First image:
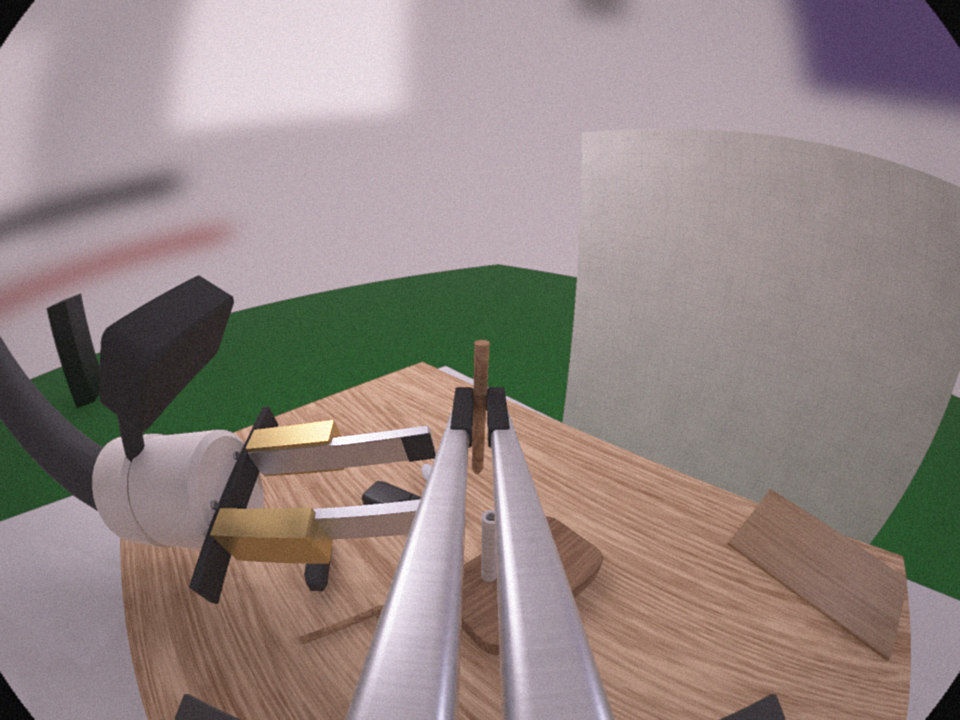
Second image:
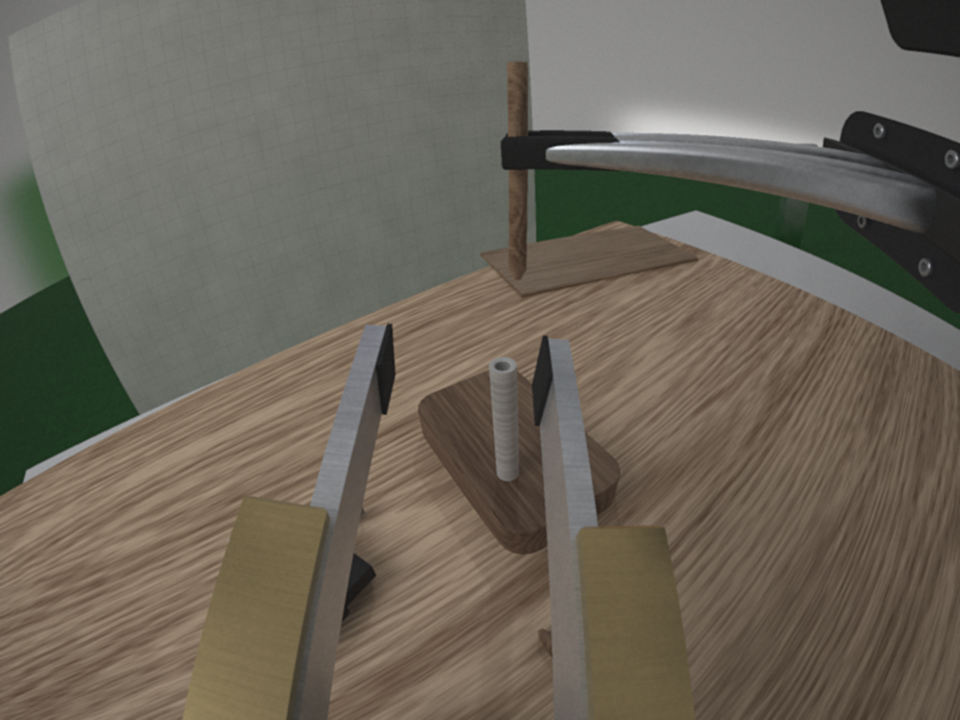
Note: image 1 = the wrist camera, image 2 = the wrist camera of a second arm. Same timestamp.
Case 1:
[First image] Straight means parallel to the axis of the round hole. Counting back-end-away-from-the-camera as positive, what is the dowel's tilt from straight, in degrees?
-2 degrees

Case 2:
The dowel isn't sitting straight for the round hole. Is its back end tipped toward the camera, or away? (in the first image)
Toward

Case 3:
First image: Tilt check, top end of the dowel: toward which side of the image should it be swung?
Left

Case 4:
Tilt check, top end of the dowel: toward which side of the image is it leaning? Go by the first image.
Right

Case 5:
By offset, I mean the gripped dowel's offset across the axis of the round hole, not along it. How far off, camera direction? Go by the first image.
6.2 mm too close to the camera.

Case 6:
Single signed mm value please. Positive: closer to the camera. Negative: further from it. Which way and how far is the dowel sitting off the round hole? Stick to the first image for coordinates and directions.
6.2

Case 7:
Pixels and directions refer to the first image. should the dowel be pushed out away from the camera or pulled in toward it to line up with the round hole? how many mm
pushed out away from the camera, 6.2 mm

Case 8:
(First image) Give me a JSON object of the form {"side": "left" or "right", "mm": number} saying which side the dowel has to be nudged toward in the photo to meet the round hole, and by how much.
{"side": "right", "mm": 6.1}
